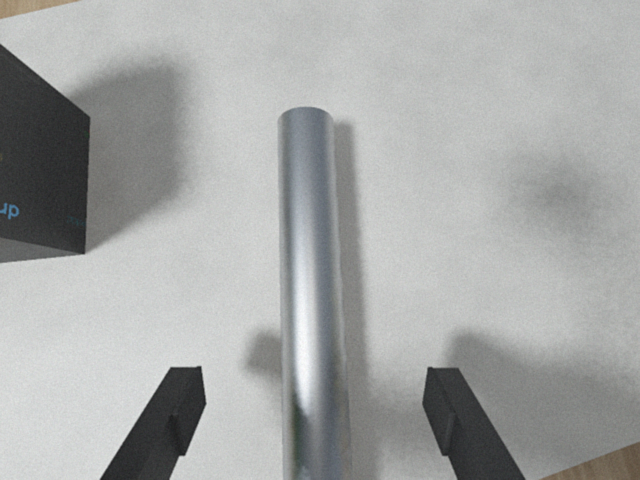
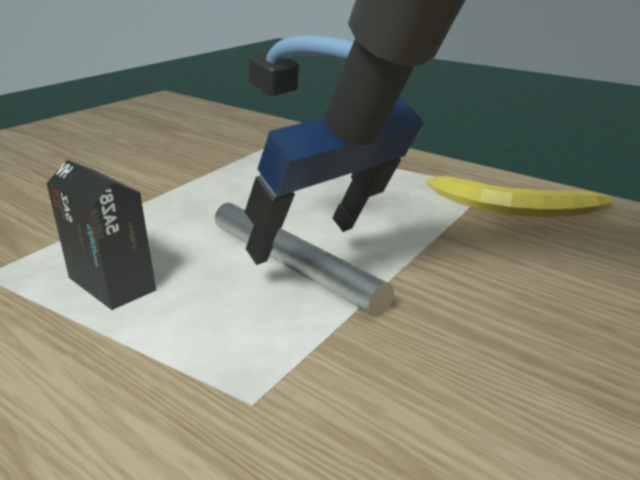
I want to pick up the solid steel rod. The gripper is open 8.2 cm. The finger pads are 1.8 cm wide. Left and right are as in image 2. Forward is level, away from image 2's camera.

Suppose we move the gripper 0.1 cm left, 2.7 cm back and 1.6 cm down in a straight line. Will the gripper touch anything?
No
